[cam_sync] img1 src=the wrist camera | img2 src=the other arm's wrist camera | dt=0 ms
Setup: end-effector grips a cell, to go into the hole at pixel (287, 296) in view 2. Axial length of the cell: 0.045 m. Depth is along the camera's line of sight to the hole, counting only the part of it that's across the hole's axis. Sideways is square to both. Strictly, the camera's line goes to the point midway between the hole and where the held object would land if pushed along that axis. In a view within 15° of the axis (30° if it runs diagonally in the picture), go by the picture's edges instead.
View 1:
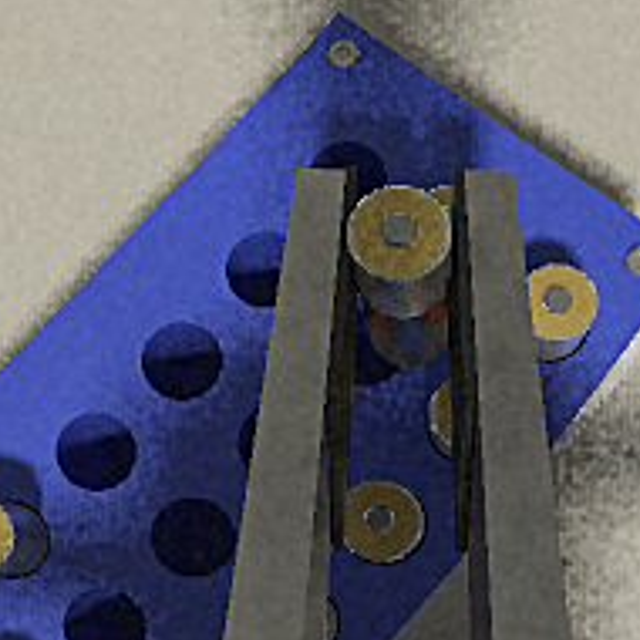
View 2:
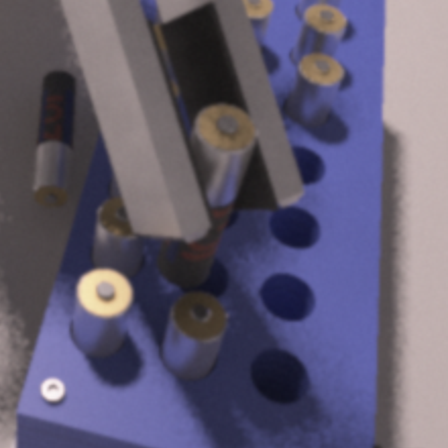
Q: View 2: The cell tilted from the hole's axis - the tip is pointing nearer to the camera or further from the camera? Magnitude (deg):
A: further, 1°

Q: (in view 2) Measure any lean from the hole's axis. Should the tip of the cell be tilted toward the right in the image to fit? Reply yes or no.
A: yes

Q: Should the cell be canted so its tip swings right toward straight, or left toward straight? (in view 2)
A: Right

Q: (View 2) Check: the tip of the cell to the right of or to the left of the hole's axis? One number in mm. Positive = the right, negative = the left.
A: -21.8
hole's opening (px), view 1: [266, 269]
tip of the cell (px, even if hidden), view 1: [410, 329]
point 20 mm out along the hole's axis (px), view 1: [246, 231]
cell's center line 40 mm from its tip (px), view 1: [400, 243]
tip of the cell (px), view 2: [182, 265]
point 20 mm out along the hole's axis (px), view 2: [310, 242]
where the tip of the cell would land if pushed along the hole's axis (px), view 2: [176, 289]
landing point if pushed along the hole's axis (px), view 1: [411, 341]
